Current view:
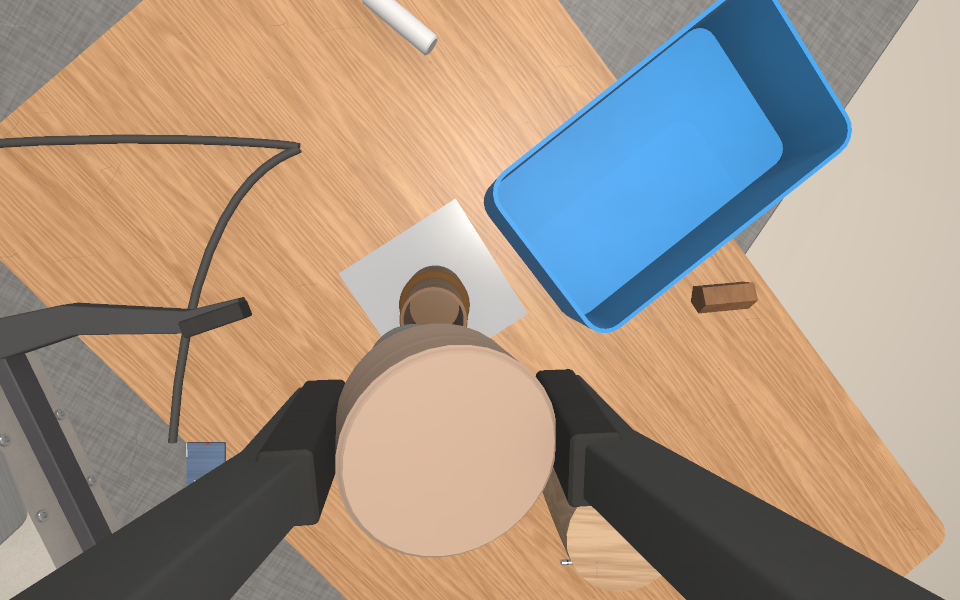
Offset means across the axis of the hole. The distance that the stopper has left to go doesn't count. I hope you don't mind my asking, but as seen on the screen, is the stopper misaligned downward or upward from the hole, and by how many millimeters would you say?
Upward, 2.1 mm
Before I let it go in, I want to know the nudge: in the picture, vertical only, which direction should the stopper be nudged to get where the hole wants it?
Down
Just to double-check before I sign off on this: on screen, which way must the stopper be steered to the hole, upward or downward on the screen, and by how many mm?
Downward, 2.1 mm
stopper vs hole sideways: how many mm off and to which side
4.5 mm, left
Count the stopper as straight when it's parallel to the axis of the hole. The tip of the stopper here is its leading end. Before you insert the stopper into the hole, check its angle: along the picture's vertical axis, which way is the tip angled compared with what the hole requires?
Up
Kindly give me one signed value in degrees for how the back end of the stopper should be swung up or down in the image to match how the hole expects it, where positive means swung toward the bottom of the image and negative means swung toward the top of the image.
-3.7°
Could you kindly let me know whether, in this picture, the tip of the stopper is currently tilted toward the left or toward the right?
The tip is tilted toward the left.
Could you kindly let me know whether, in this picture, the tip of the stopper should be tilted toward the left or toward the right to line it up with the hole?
The tip should be tilted toward the right.
